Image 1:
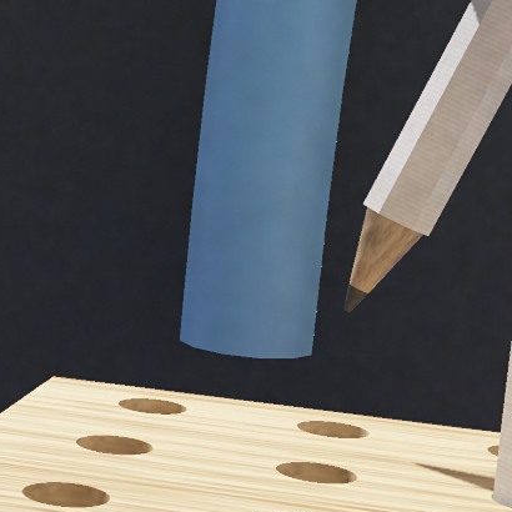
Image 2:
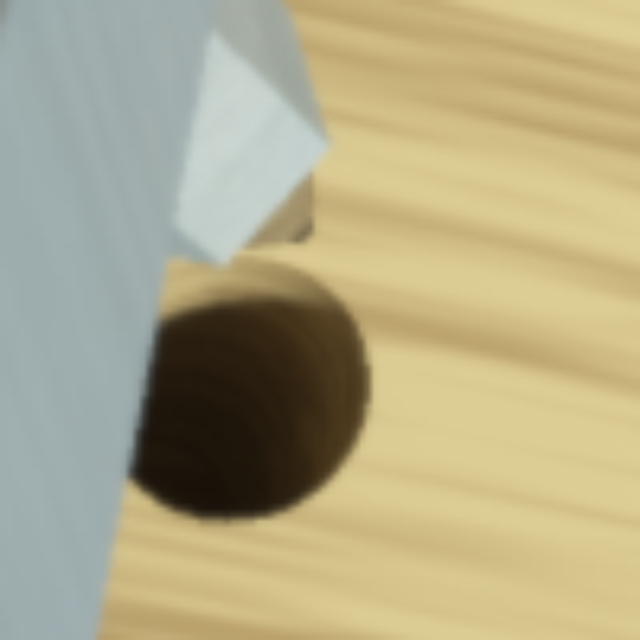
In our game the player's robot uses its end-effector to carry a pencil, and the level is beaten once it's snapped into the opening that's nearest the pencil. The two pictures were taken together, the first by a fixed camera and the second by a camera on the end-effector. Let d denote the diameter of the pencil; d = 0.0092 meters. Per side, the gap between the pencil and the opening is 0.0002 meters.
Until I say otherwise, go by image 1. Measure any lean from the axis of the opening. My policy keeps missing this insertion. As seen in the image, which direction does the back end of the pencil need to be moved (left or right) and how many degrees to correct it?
Left, 22 degrees

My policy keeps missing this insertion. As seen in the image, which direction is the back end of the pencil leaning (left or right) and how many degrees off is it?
Right, 22 degrees

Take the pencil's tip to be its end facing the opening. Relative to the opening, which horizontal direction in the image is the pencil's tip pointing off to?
Left

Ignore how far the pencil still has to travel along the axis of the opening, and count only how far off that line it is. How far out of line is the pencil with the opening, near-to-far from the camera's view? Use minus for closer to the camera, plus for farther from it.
-2.6 mm

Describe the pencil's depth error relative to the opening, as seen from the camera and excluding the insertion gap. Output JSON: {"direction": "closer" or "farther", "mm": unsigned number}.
{"direction": "closer", "mm": 2.6}

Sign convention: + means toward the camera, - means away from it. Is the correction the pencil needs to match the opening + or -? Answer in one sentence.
The correction is -.
